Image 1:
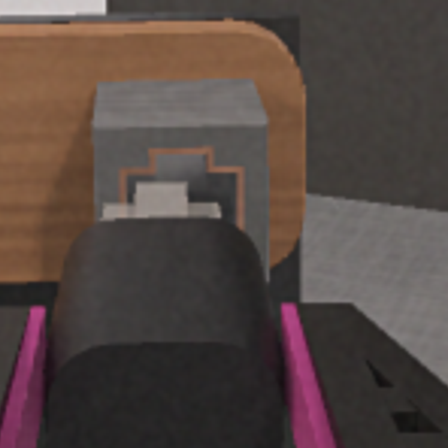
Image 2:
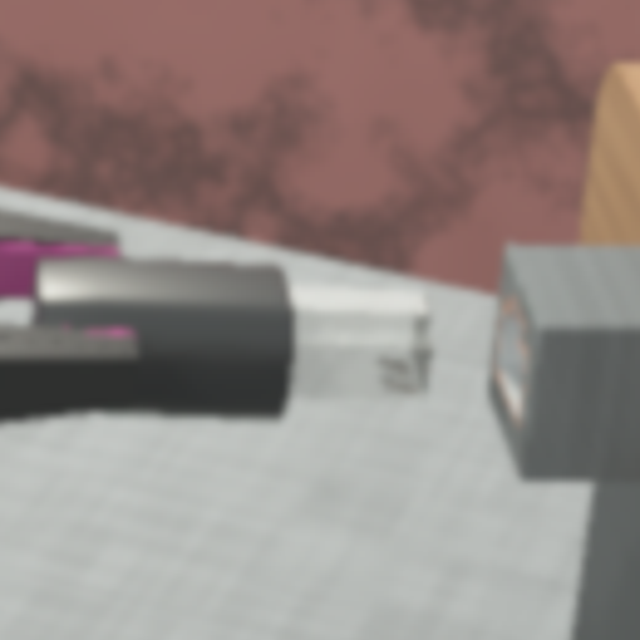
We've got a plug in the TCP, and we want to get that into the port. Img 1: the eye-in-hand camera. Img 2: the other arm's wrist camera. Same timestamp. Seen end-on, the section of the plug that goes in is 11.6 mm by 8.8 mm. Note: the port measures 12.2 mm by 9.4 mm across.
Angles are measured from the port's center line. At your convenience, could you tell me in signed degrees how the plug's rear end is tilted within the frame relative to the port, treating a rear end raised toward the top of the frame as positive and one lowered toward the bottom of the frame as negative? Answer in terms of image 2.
+2°

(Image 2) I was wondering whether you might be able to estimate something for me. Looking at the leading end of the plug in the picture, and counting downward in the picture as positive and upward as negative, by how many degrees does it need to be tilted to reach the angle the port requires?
-2°

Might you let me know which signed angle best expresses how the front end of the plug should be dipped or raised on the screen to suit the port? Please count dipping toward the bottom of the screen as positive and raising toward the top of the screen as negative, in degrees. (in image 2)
-2°

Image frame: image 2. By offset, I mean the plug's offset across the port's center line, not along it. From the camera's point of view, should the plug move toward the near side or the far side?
Toward the near side.

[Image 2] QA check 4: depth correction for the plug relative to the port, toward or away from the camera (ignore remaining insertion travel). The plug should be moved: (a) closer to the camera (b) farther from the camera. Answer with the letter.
a

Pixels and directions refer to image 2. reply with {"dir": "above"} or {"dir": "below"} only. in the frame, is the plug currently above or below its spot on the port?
{"dir": "above"}

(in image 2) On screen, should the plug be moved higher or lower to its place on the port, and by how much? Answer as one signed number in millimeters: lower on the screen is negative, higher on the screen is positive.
-1.3 mm

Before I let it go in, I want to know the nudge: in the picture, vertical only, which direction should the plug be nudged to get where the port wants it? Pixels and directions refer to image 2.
Down
